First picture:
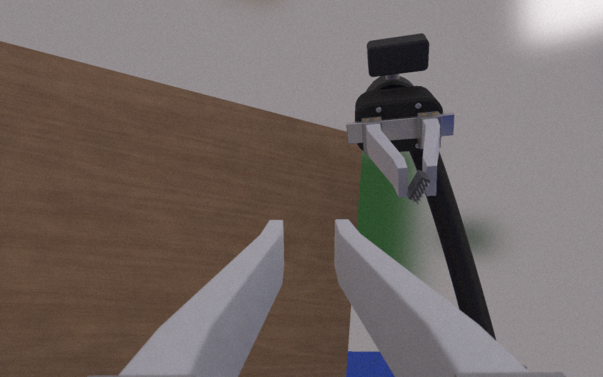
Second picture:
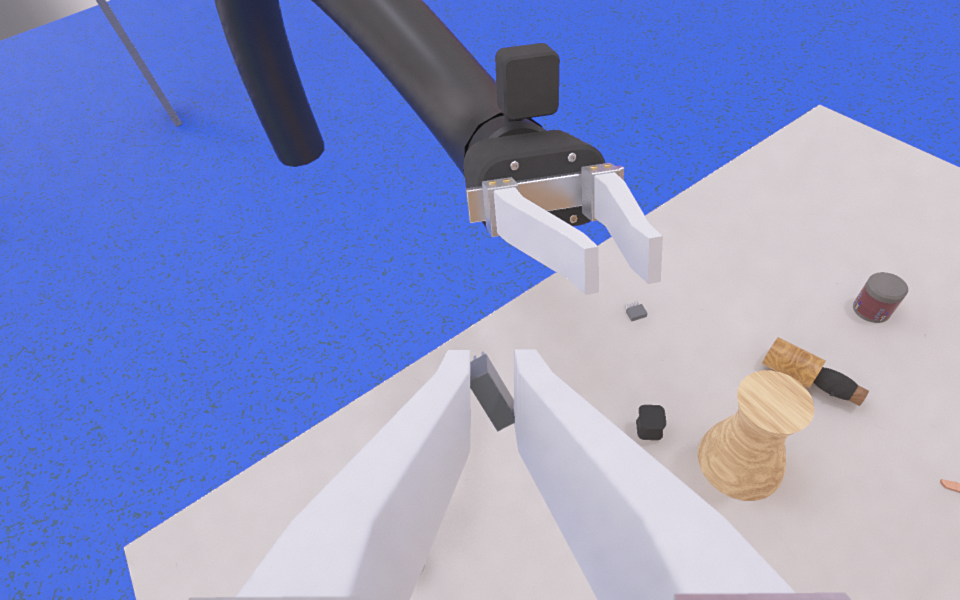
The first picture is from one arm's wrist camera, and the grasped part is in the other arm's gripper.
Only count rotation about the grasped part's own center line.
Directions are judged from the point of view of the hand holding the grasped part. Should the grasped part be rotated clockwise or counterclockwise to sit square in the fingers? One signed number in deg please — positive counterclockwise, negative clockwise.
-29
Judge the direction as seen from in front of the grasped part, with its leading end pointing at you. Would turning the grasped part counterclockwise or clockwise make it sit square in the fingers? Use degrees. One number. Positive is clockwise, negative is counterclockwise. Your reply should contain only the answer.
-29
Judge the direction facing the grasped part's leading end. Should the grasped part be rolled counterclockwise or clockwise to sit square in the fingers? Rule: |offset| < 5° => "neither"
counterclockwise
